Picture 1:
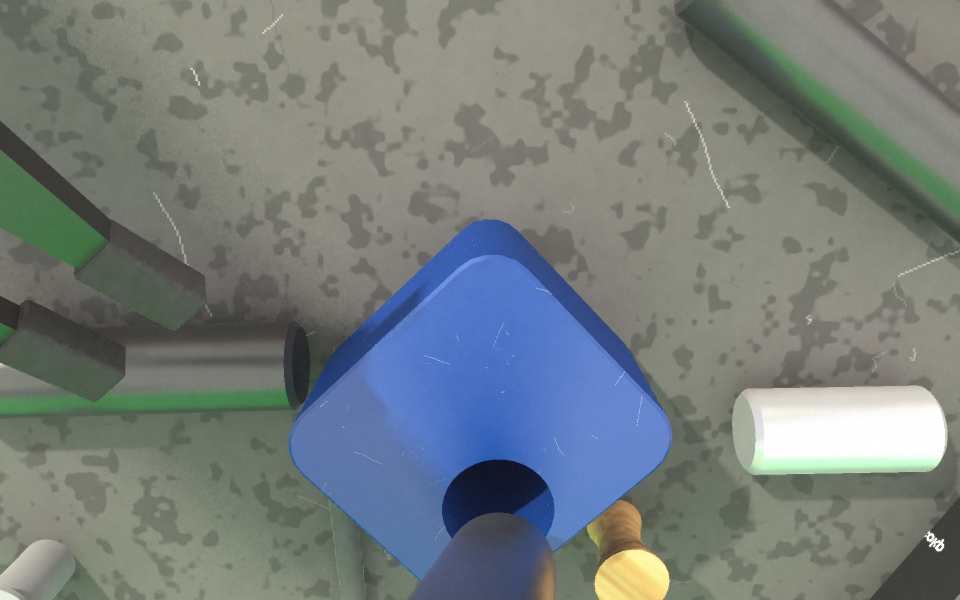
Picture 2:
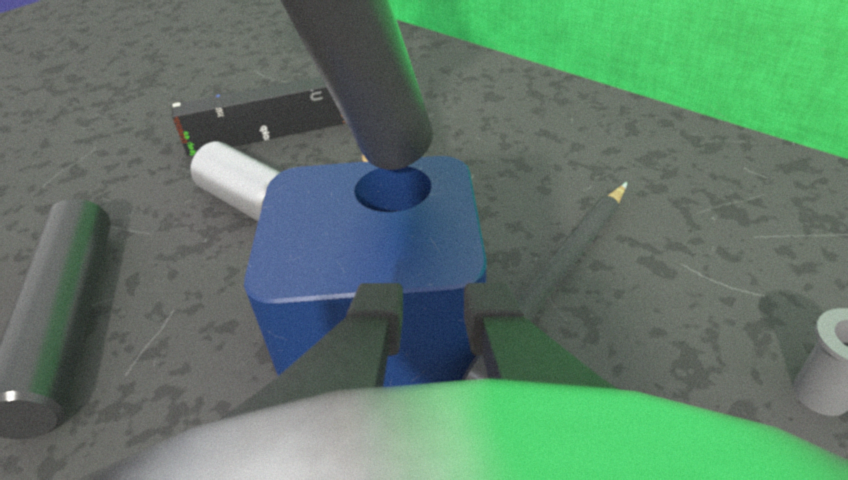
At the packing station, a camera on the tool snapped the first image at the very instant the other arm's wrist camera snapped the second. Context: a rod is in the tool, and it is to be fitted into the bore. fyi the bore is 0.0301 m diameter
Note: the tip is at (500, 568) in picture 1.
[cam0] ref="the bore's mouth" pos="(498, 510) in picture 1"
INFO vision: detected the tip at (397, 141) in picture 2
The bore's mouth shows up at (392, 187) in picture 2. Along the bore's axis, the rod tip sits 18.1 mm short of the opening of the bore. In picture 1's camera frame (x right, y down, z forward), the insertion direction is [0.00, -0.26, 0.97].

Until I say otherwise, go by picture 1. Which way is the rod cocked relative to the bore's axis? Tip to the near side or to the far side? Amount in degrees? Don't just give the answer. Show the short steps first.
If it were straight, the rod would be seen about 34° from end-on
It's seen about 13° from end-on
Its tail end leans 34 - 13 = 21° to the near side, so its tip points to the far side
=> 21 degrees to the far side
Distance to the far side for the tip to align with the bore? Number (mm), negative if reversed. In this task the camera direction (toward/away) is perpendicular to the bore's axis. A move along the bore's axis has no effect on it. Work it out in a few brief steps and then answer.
Picture 1: tip at (500, 568), bore at (498, 510)
Picture 2: tip at (397, 141), bore at (392, 187)
Let g be the gap along the axis, d the offset away from picture 1's camera, and s the offset to the right in picture 1
s ≈ -0.1 mm
In picture 1 it looks 13.7 mm out along the axis: 0.5 g + 0.87 d = 13.7
In picture 2 it looks 16.8 mm out along the axis: 0.8 g + 0.43 d + 0.42 s = 16.8
Solving: g = 18.2 mm, d = 5.3 mm
=> -5.3
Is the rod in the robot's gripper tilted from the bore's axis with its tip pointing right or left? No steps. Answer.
right
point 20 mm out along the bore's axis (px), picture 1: (500, 553)
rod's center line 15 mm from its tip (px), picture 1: (495, 582)
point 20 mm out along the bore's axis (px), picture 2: (387, 143)
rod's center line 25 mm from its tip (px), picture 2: (378, 97)
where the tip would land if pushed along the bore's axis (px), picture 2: (402, 180)
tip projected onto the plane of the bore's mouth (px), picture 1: (498, 528)
